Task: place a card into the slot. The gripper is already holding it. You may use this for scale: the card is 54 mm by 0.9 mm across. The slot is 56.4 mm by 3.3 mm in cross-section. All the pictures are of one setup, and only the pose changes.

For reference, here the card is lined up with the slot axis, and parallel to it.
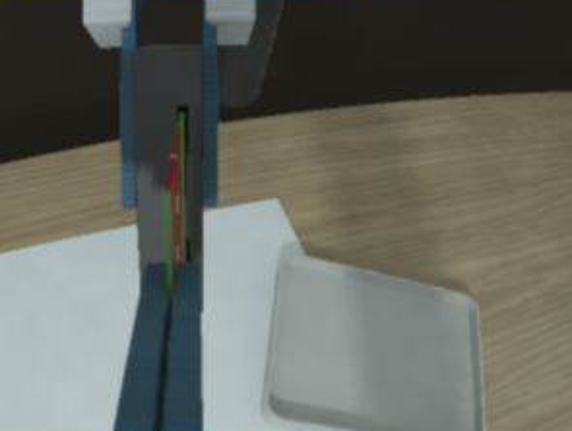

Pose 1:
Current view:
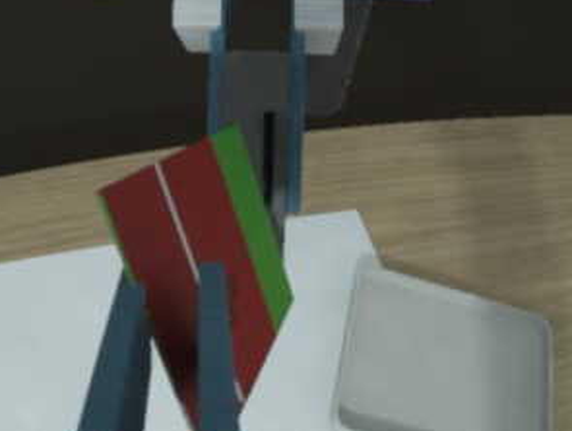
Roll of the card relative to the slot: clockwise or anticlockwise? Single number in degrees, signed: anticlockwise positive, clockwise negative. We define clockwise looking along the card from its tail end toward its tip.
+20
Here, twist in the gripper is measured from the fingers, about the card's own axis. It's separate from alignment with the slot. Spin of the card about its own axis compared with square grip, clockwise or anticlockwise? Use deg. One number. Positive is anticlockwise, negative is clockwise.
+20
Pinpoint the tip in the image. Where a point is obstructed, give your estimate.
(265, 213)
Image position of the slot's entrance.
(267, 203)
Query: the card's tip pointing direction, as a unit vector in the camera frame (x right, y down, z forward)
[0.28, -0.40, 0.87]
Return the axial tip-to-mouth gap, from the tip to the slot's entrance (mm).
11.0

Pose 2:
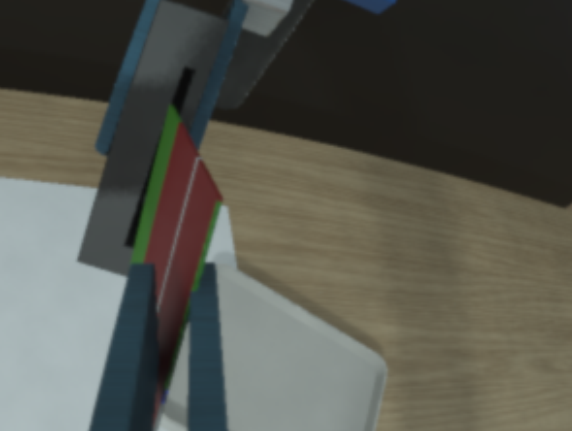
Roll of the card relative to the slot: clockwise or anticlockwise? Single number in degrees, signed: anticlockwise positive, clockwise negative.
+4
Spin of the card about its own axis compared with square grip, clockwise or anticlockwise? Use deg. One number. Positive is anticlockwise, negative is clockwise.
-15
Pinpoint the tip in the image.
(148, 194)
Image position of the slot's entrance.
(158, 160)
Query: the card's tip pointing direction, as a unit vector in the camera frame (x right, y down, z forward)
[-0.15, -0.48, 0.86]
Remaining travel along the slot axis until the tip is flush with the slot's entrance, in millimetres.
Hard to tell from nearly end-on: probably 0 to 19 mm. A look from the side would help.

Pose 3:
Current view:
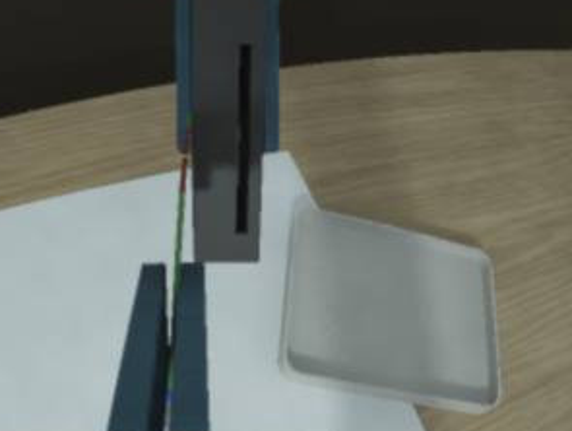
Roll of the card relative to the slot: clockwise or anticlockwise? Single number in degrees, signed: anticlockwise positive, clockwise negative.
-4
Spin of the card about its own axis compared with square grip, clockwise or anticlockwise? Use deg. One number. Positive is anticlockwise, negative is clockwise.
-4
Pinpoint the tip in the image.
(183, 204)
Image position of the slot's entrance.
(243, 142)
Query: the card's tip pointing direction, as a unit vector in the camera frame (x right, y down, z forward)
[-0.03, -0.44, 0.90]
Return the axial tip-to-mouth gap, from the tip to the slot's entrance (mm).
2.1
